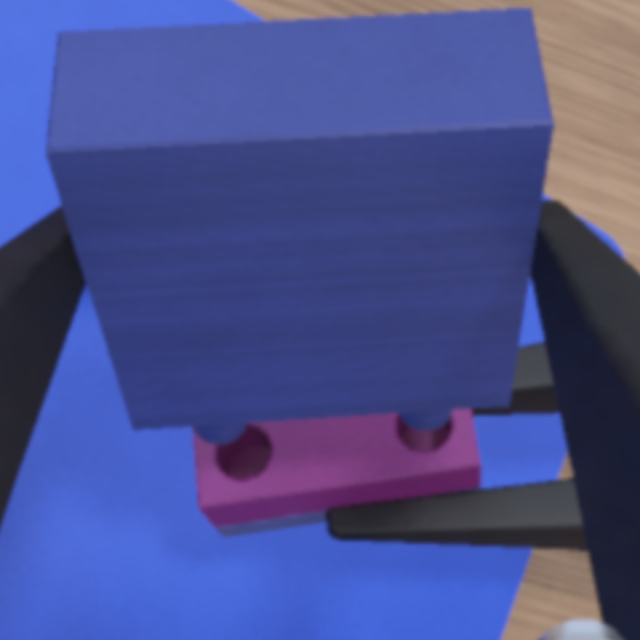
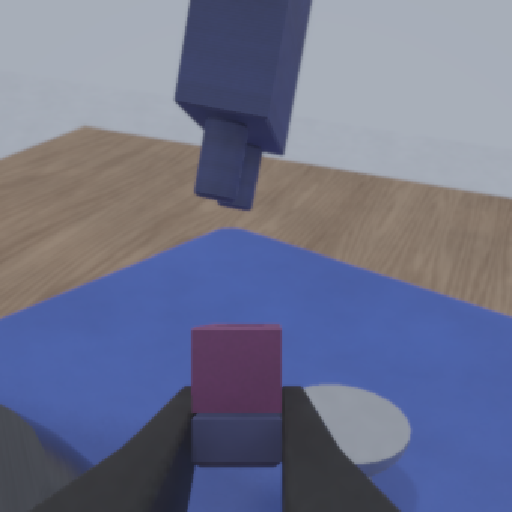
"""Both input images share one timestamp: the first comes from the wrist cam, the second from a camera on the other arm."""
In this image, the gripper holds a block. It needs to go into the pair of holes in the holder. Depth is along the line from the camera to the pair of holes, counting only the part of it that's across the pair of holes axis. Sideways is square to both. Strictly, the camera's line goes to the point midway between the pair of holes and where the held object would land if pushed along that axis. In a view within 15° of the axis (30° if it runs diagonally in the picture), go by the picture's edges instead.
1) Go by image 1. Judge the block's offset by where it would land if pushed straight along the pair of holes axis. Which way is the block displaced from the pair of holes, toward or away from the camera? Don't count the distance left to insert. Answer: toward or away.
toward
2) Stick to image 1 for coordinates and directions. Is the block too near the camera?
Yes
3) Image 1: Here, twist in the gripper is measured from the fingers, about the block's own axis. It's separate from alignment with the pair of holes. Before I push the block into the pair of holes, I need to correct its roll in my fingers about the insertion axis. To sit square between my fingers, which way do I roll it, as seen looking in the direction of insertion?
Clockwise
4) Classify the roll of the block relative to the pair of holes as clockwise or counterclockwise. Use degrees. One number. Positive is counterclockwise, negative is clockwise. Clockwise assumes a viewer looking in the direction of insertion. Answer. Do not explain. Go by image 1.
-3
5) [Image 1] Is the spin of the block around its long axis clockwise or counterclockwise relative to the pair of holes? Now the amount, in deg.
Clockwise, 3°
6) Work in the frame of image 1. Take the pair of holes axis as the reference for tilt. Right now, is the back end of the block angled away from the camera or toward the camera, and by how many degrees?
Away from the camera, 9 degrees
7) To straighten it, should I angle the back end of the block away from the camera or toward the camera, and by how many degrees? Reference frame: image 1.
Toward the camera, 9 degrees
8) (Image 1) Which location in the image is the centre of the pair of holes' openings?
(333, 437)
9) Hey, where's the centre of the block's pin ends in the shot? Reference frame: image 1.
(323, 414)
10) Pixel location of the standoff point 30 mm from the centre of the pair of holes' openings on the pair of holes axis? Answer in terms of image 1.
(311, 378)
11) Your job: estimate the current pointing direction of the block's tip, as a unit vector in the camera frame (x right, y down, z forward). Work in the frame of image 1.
[0.00, 0.62, 0.79]
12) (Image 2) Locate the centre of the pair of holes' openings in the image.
(242, 325)
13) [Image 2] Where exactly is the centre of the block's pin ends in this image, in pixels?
(225, 204)
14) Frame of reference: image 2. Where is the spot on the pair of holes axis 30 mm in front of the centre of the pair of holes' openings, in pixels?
(241, 170)
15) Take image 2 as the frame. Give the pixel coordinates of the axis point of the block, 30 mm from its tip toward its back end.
(252, 44)
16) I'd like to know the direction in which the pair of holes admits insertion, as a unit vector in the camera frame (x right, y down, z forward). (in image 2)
[0.00, 1.00, 0.06]
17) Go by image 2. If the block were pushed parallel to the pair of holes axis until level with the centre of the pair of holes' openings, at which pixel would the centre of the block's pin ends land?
(225, 325)
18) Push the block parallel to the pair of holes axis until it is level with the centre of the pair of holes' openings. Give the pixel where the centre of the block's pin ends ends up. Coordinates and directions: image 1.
(339, 457)
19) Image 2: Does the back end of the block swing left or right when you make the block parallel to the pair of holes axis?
Left
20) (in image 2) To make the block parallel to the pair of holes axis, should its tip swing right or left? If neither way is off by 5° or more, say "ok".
Right
